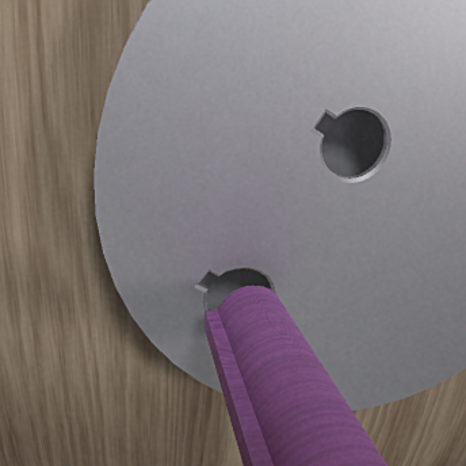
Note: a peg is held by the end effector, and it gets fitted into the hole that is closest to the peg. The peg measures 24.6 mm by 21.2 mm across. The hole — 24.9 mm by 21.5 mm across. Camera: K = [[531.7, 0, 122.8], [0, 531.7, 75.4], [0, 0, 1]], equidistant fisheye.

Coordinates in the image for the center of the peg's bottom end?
(249, 316)

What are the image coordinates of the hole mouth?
(239, 298)

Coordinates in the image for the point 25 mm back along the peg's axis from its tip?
(268, 356)

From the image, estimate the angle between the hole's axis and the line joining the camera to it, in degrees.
34.9

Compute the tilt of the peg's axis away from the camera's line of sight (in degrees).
29.5

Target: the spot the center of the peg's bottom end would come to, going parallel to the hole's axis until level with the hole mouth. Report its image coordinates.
(245, 301)

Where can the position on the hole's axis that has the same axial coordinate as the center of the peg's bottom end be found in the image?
(243, 314)

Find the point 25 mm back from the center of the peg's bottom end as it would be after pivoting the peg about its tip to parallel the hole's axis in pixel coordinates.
(264, 368)

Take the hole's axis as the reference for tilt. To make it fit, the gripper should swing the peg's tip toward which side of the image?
Right

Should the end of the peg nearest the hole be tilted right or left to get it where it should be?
right

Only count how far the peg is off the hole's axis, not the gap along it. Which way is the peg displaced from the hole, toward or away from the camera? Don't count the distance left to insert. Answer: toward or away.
away

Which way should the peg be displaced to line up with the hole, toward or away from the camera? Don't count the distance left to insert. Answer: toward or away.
toward

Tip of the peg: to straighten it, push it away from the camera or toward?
Toward

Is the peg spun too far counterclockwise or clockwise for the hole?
Counterclockwise

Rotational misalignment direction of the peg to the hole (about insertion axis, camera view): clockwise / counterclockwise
counterclockwise

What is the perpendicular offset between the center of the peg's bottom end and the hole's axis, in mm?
2.3
